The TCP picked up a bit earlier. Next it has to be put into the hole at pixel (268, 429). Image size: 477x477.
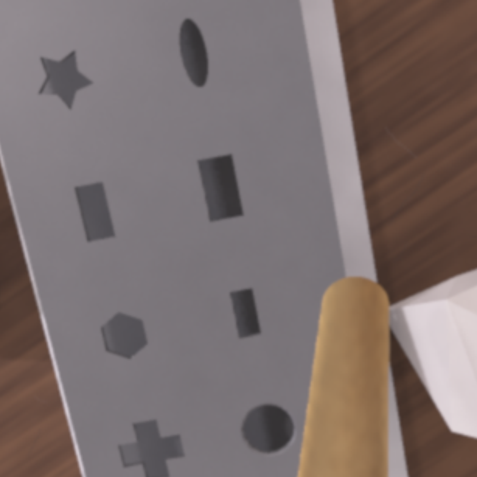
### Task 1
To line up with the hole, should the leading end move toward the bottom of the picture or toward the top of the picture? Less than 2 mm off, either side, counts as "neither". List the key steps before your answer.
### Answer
Leading end at x=355, y=302, hole at x=268, y=429
Gap along the axis ≈ 61.3 mm
Pushed straight in, it lands at x=326, y=253
Its miss has a component of 176.1 px toward the top of the picture
Scale that way ≈ 4.81 px/mm
Offset = 176.1 / 4.81 = 36.6 mm
So: down
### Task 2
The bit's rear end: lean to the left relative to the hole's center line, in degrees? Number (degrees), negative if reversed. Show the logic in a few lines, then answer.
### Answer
Leading end at x=355, y=302
20 mm back along its center line: x=348, y=397
If it were straight, that would be at x=374, y=333
The difference has a component of 22.4 px to the left
At about 9.64 px/mm, that's 22.4 / 9.64 = 2.3 mm
Its rear end leans asin(2.3 / 20) = 7° that way, so its leading end points to the right
So: 7
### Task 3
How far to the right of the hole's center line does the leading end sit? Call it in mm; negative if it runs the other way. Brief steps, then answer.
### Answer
Leading end at x=355, y=302, hole at x=268, y=429
Gap along the axis ≈ 61.3 mm
Pushed straight in, it lands at x=326, y=253
Its miss has a component of 56.8 px to the right
Scale that way ≈ 4.91 px/mm
Offset = 56.8 / 4.91 = 11.6 mm
So: 11.6
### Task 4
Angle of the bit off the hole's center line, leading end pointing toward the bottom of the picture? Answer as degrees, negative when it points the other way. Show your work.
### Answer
Leading end at x=355, y=302
20 mm back along its center line: x=348, y=397
If it were straight, that would be at x=374, y=333
The difference has a component of 66.8 px toward the bottom of the picture
At about 9.39 px/mm, that's 66.8 / 9.39 = 7.1 mm
Its rear end leans asin(7.1 / 20) = 21° that way, so its leading end points toward the top of the picture
So: -21
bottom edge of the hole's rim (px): x=268, y=454
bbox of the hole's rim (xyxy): [243, 405, 294, 454]
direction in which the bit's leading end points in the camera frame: [0.11, -0.57, 0.82]
